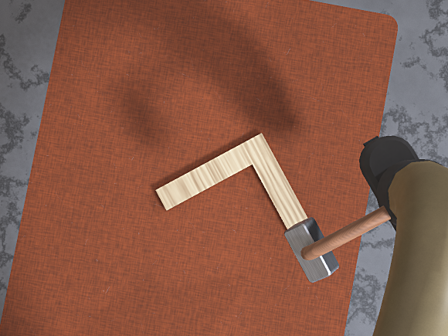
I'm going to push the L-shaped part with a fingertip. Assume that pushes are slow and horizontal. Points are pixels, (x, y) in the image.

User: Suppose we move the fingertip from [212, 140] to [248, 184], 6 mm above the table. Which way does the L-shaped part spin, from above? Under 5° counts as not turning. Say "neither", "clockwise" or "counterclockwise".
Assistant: neither
